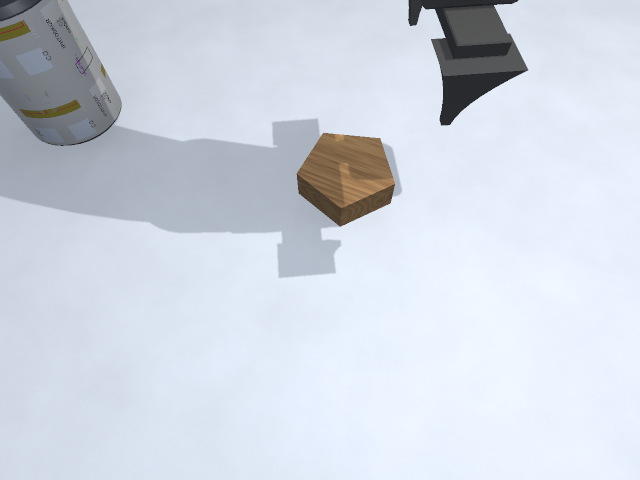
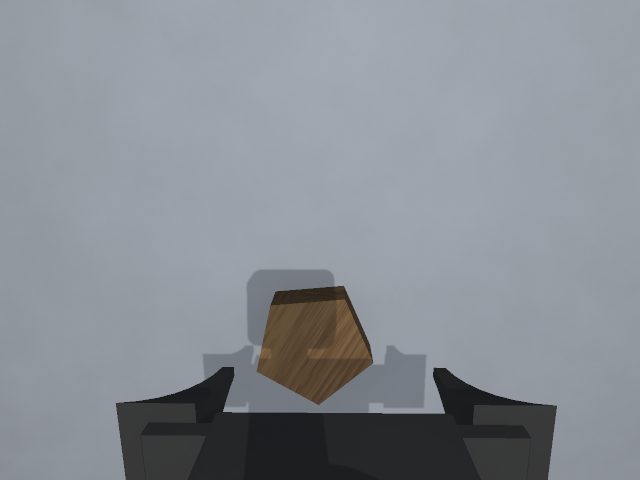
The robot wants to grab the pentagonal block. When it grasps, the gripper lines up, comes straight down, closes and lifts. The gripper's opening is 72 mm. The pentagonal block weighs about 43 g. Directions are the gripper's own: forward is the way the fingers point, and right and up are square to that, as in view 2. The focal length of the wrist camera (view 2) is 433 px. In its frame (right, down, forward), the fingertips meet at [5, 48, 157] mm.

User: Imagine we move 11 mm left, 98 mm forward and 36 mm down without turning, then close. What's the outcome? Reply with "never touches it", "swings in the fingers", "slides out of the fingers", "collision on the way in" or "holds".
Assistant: holds
